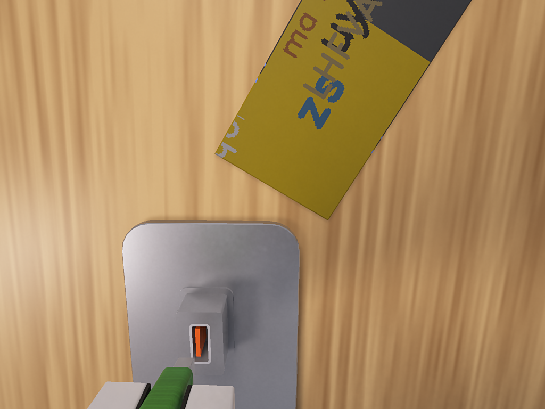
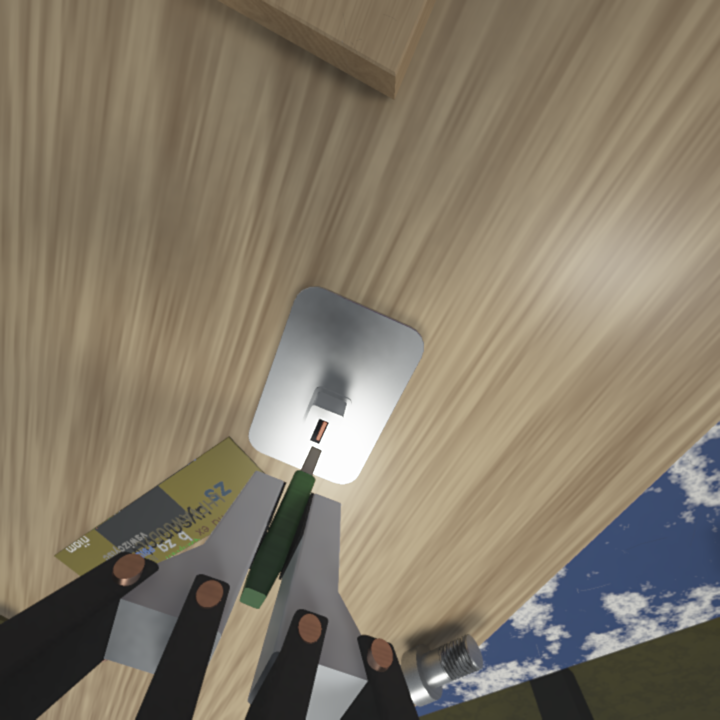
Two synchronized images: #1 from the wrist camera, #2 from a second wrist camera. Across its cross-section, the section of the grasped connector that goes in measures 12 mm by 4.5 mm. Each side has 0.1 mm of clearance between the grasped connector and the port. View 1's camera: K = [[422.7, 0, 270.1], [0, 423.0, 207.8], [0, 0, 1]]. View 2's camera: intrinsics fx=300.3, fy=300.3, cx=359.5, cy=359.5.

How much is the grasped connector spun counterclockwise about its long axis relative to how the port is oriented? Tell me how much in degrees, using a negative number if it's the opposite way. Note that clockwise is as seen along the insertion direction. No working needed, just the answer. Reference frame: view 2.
-1
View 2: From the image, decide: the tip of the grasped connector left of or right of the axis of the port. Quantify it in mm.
1 mm right
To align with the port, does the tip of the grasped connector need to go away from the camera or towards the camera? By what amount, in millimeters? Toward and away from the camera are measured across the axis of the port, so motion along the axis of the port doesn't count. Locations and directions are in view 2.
0 mm
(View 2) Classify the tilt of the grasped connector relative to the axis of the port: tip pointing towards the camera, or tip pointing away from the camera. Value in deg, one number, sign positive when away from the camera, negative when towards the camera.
-14
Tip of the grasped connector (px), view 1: [186, 379]
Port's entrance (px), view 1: [200, 344]
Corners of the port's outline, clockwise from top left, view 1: [191, 326], [207, 326], [208, 361], [193, 361]
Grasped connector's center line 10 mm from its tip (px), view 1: [179, 395]
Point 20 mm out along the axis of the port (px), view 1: [187, 386]
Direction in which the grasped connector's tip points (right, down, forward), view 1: [-0.02, 0.01, 1.00]
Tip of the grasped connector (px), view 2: [312, 456]
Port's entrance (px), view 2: [319, 431]
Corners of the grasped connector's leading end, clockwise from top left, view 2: [311, 444], [323, 449], [313, 467], [303, 462]
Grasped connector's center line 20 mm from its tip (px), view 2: [291, 506]
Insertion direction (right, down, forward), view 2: [0.08, -0.33, 0.94]
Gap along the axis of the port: 17 mm
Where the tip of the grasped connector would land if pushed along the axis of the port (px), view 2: [321, 431]
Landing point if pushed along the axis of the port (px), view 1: [197, 345]
